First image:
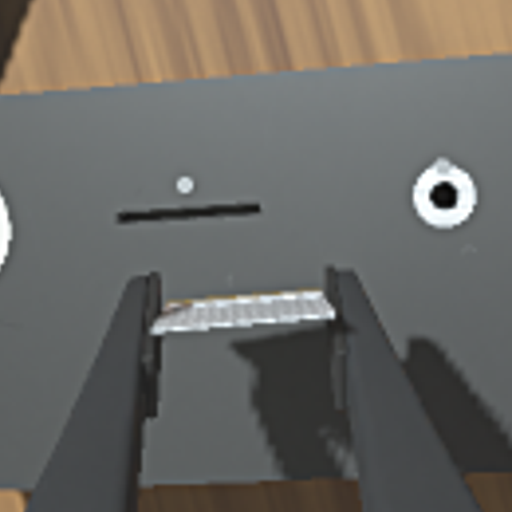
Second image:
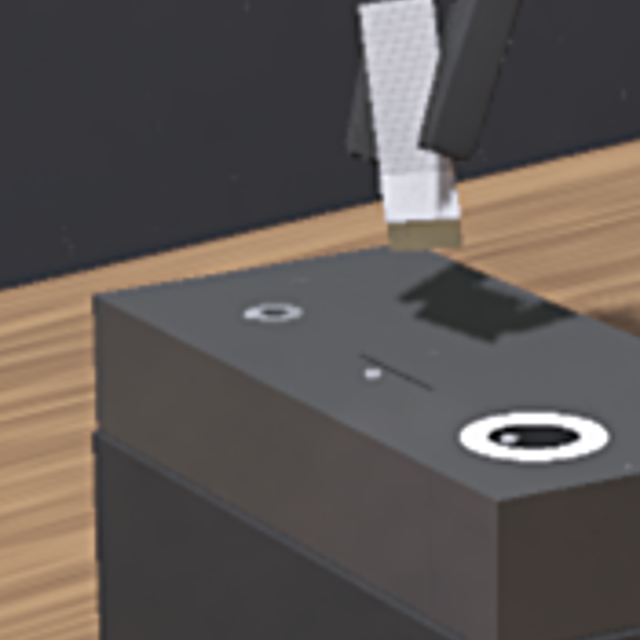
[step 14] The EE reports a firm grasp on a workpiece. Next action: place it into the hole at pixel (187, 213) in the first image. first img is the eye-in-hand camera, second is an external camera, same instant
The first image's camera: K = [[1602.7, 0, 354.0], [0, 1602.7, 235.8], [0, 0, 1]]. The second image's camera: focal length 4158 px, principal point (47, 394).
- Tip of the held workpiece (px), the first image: (243, 297)
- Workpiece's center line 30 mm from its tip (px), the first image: (244, 320)
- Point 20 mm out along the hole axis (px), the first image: (139, 218)
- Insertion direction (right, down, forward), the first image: [0.17, -0.04, 0.98]
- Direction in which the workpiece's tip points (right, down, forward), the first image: [-0.07, -0.04, 1.00]
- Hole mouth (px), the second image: (397, 371)
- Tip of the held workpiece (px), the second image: (426, 249)
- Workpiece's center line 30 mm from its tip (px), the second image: (397, 22)
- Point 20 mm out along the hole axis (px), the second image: (395, 221)
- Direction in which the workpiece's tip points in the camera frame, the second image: [0.13, 0.99, 0.07]
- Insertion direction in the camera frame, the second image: [0.04, 0.96, 0.29]
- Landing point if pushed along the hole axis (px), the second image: (427, 341)
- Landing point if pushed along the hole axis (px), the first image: (267, 289)
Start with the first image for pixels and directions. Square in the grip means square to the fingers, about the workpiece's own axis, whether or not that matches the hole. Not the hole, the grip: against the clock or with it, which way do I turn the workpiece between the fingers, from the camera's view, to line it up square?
with
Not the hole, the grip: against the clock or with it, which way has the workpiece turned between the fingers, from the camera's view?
against
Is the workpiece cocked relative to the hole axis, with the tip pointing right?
No
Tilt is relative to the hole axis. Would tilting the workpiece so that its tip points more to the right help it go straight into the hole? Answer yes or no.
yes
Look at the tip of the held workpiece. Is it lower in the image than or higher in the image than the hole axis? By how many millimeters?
Lower, 9 mm
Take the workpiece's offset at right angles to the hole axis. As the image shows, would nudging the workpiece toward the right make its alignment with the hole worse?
Yes
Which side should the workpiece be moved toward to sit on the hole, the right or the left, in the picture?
left
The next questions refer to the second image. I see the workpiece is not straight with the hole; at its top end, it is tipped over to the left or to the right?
It is tipped to the left.
